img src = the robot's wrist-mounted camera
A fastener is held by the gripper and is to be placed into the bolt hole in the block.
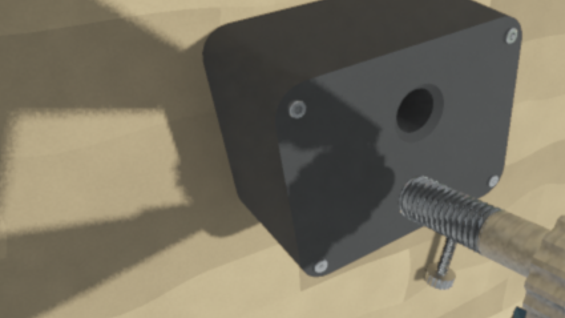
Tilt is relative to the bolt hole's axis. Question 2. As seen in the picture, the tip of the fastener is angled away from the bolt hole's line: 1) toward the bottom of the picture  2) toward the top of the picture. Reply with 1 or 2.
1
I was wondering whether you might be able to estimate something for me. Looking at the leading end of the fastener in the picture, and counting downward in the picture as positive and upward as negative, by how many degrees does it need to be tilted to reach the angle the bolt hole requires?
-10°
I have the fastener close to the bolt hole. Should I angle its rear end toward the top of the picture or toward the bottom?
Bottom
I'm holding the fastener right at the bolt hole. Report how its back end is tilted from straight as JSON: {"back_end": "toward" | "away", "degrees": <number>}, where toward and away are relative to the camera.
{"back_end": "toward", "degrees": 5}
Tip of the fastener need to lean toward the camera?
Yes
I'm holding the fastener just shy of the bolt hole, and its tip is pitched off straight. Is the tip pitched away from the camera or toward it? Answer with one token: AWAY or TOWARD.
AWAY
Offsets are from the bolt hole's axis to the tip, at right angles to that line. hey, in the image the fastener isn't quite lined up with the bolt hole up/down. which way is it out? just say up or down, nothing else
down
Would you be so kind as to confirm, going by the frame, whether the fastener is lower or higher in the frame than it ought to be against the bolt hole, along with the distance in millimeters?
Lower, 18 mm
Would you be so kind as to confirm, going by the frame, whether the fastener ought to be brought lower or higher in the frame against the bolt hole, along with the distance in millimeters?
Higher, 18 mm
